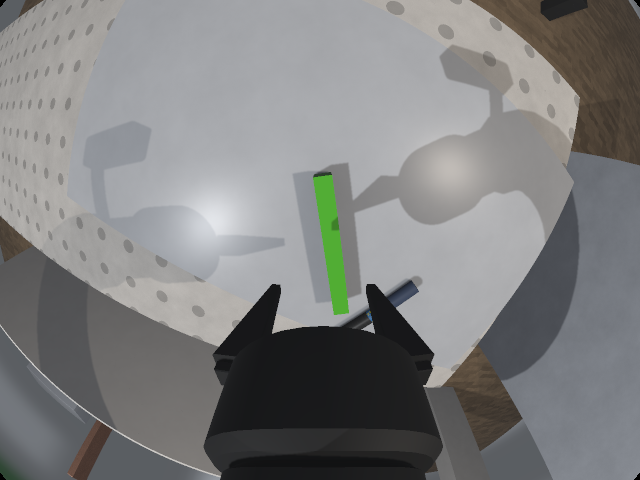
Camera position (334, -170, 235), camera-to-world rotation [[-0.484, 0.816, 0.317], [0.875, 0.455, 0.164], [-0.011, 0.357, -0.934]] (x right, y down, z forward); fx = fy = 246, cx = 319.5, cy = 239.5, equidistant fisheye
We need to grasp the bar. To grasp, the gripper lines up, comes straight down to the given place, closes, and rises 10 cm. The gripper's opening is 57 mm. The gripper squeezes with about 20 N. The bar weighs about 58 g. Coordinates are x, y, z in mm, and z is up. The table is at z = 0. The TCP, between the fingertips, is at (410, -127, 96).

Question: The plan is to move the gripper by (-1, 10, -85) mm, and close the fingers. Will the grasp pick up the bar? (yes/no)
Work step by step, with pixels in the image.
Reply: Open fingertips: (303, 245) and (360, 245)
Their height above the table: 11 mm
Way in: clear.
The fingers overlap it by 16 mm from their tips.
Width at the pads: 17 mm
Once gripped, the pads press on it about 5° from head-on.
Weight: about 58 g
Center of mass: (332, 247), 1 mm horizontally from the middle of where it's gripped
The pads can hold that.
Answer: yes

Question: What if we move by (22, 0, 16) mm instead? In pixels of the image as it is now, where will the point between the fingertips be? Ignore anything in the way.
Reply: (306, 326)

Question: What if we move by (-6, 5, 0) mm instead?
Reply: (334, 285)

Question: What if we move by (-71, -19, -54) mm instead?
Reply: (345, 171)

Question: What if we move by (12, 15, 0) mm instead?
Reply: (334, 309)

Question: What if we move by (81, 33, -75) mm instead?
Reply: (313, 318)

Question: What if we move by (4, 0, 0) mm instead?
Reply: (320, 293)

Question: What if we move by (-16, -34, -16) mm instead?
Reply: (290, 236)
